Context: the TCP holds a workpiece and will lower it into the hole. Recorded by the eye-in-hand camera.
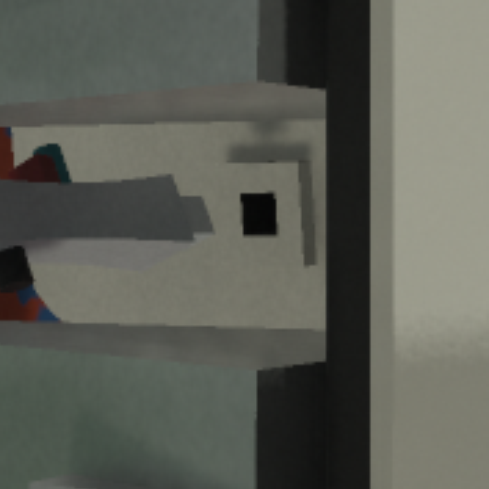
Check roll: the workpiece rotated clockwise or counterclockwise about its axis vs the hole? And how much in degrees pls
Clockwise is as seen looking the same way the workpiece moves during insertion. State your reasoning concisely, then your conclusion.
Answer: Across its leading end, its midline runs from [189, 205] to [201, 241]
Matched to the hole, that would run from [195, 203] to [195, 243]
So it's rolled about 24° counterclockwise
=> 24° counterclockwise

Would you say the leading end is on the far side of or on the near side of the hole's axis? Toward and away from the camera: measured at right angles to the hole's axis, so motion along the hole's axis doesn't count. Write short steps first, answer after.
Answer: Leading end at [195, 223], hole at [258, 214]
Gap along the axis ≈ 9.4 mm
Pushed straight in, it lands at [251, 214]
Its miss has a component of 7.6 px to the far side
Scale that way ≈ 7.17 px/mm
Offset = 7.6 / 7.17 = 1.1 mm
=> far side

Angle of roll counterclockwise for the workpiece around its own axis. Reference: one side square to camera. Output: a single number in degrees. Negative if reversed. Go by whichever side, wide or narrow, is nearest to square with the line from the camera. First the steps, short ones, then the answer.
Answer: Across its leading end, its midline runs from [189, 205] to [201, 241]
Square to the camera, that would run from [195, 203] to [195, 243]
So it's rolled about 24° counterclockwise
=> 24

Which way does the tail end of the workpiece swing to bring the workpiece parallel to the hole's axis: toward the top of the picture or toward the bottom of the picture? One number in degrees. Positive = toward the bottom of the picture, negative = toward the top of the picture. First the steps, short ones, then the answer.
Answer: Leading end at [195, 223]
20 mm back along its center line: [56, 223]
If it were straight, that would be at [55, 245]
The difference has a component of 21.4 px toward the top of the picture
At about 10.69 px/mm, that's 21.4 / 10.69 = 2.0 mm
Its tail end leans asin(2.0 / 20) = 6° that way, so its leading end points toward the bottom of the picture
=> 6
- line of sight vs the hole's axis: 39°
